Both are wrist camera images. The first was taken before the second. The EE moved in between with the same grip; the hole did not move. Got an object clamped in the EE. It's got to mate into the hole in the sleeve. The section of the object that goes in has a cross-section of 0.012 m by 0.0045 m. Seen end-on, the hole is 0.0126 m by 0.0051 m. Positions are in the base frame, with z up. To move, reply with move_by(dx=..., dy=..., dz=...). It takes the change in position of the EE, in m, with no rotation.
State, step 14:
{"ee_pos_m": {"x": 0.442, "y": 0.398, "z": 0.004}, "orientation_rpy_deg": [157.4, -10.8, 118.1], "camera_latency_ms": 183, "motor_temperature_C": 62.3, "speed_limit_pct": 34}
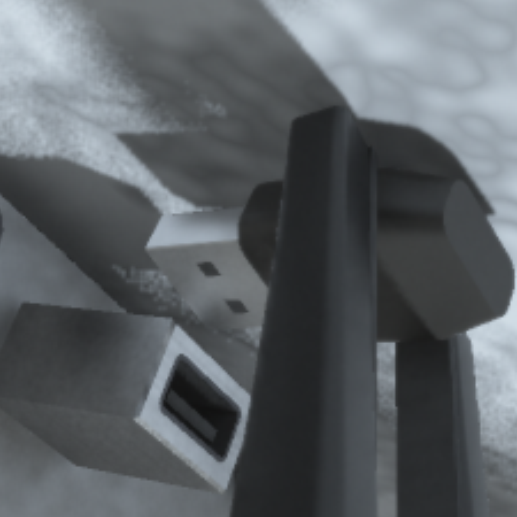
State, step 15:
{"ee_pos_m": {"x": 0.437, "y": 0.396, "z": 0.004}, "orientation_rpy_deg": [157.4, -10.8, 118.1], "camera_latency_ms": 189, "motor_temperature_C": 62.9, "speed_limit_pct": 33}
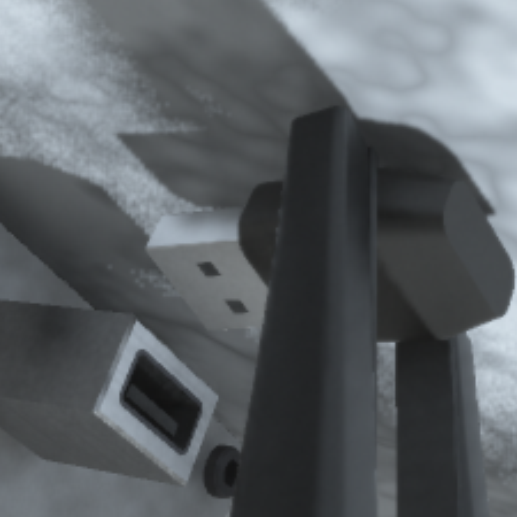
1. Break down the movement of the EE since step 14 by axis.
{"x": -0.005, "y": -0.002, "z": 0.000}
